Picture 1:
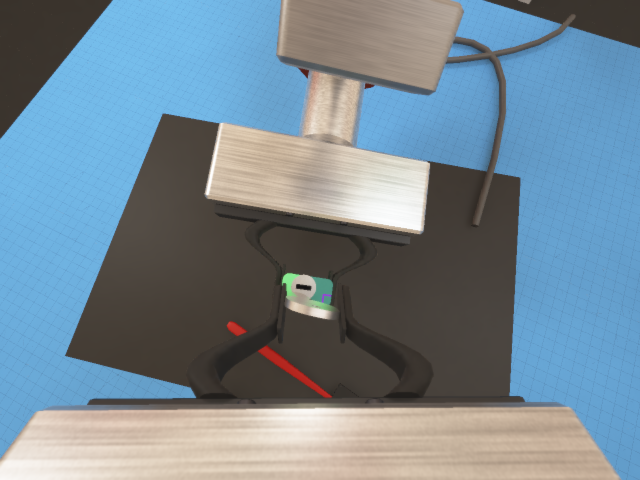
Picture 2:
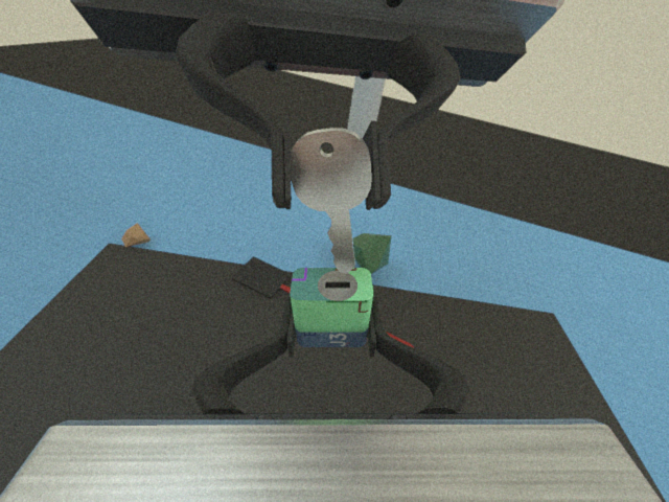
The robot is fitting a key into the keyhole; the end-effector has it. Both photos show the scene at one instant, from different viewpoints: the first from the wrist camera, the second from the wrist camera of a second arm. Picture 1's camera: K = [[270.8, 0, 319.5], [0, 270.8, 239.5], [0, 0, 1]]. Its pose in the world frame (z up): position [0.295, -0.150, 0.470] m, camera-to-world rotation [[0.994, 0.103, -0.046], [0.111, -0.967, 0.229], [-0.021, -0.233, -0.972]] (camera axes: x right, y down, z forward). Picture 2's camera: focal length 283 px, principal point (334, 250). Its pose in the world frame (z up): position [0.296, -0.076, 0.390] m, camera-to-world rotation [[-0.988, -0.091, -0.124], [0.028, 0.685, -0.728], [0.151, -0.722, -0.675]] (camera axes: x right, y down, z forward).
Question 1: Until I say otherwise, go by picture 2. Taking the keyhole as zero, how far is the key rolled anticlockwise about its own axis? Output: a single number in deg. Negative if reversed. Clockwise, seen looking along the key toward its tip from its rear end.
-5
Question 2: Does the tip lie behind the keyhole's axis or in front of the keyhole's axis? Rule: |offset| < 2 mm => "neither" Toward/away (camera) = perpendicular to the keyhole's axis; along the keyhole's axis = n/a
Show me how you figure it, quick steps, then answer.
Tip at (344, 271), keyhole at (337, 285)
Gap along the axis ≈ 2.3 mm
Pushed straight in, it lands at (344, 275)
Its miss has a component of 9.3 px away from the viewer
Scale that way ≈ 2.04 px/mm
Offset = 9.3 / 2.04 = 4.6 mm
So: behind
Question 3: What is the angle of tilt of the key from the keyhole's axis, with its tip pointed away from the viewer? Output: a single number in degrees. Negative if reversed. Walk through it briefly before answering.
Tip at (344, 271)
30 mm back along its center line: (333, 195)
If it were straight, that would be at (347, 200)
The difference has a component of 5.8 px away from the viewer
At about 1.75 px/mm, that's 5.8 / 1.75 = 3.3 mm
Its rear end leans asin(3.3 / 30) = 6° that way, so its tip points toward the viewer
So: -6
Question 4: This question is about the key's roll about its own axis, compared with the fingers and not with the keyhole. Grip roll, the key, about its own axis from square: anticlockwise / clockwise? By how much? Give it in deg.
clockwise, 14 degrees
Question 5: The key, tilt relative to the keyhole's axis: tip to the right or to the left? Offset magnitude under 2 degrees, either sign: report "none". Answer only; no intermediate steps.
right
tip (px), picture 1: (298, 294)
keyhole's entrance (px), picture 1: (303, 287)
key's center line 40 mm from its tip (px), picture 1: (313, 308)
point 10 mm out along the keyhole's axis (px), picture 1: (304, 286)
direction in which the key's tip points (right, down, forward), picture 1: [-0.23, 0.05, 0.97]
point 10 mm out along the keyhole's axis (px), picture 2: (338, 265)
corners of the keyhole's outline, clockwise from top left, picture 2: (325, 282), (349, 282), (350, 288), (325, 288)
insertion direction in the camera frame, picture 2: [-0.01, 0.75, 0.66]
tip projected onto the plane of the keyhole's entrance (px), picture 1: (298, 294)
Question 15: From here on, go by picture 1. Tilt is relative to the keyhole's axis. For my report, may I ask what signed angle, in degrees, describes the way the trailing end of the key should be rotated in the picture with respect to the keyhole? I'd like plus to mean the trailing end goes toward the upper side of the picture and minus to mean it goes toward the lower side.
+8°
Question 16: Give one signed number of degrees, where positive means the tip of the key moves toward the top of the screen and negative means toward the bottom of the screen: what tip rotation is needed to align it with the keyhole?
-8
